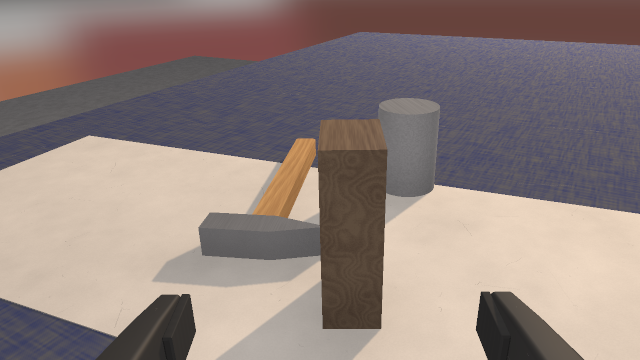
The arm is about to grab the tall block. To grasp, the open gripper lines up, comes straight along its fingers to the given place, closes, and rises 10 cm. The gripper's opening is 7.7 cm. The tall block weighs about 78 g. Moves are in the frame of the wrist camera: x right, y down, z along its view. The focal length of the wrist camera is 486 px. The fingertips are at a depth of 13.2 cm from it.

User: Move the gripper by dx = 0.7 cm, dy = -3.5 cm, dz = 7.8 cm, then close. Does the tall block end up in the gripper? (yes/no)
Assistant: no
